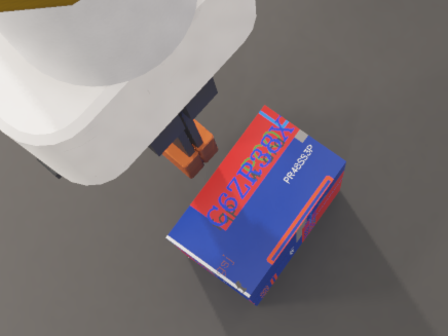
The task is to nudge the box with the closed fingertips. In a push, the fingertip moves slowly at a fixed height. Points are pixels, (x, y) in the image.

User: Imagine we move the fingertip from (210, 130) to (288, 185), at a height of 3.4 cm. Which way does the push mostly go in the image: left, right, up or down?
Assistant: right

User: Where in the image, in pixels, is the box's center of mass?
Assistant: (260, 211)

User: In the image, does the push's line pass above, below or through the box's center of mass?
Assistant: Above it

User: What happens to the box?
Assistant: It slides, and turns clockwise by about 40° (seen from above).
